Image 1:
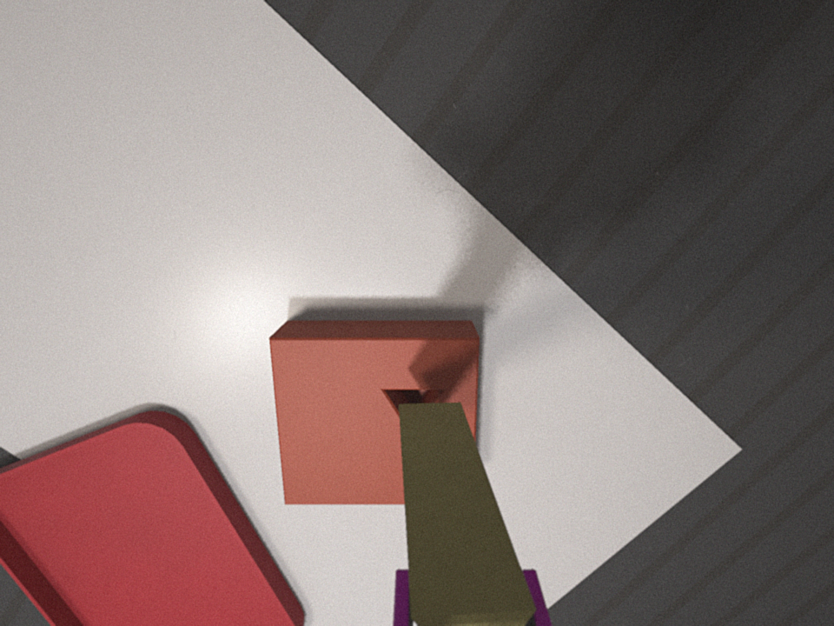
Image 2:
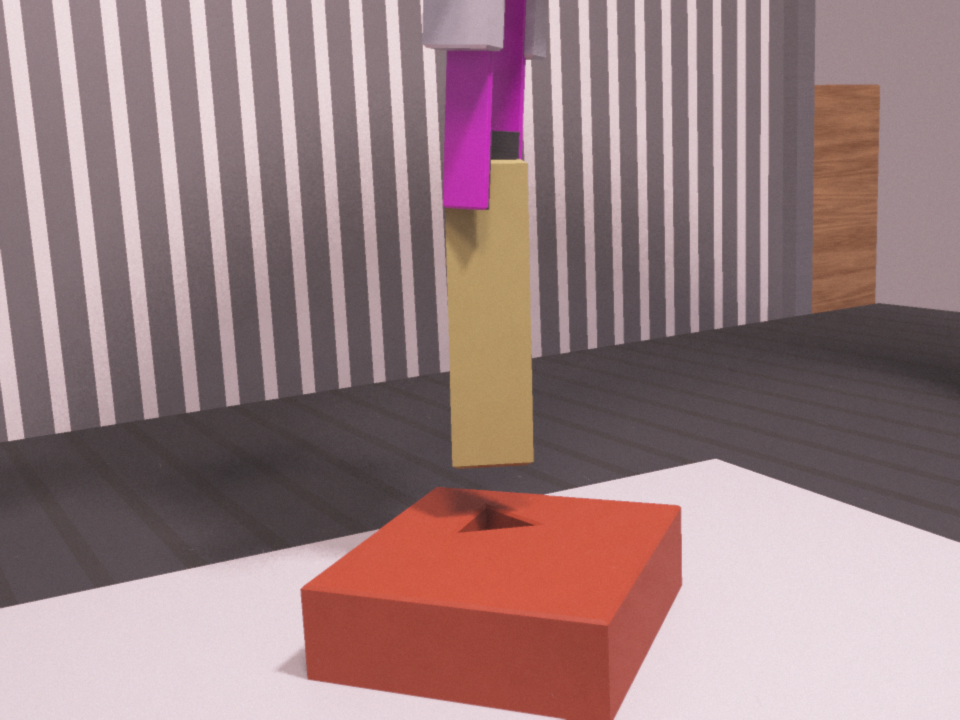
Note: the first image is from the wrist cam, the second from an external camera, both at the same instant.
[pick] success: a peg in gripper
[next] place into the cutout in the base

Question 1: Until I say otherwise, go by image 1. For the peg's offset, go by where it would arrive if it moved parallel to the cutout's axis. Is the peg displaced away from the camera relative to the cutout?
No

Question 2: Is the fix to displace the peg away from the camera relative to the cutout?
Yes

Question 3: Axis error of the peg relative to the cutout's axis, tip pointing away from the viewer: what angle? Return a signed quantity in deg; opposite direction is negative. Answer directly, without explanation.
0

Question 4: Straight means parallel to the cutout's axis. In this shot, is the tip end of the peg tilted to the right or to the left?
It's tilted to the left.

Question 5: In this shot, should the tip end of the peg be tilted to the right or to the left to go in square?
It should be tilted to the right.

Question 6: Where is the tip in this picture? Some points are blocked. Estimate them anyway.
[429, 418]

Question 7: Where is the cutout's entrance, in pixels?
[413, 406]

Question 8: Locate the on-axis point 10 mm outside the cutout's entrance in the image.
[413, 416]

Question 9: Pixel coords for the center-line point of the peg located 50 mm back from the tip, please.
[443, 491]

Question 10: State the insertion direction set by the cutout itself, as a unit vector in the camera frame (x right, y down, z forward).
[0.00, -0.26, 0.96]

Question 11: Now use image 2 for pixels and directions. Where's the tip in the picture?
[489, 462]

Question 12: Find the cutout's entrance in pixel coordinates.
[493, 520]

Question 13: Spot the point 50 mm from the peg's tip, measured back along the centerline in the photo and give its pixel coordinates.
[486, 318]

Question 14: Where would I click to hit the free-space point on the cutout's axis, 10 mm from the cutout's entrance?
[492, 491]

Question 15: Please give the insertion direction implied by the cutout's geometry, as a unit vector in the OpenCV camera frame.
[0.05, 0.98, 0.18]

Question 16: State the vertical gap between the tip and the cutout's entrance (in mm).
17.9 mm

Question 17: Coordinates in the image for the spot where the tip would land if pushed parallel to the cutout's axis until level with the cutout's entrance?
[491, 512]

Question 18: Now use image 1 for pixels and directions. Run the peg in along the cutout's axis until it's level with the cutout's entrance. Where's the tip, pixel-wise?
[428, 399]

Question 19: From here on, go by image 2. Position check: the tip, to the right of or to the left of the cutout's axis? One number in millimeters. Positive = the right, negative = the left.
-0.4
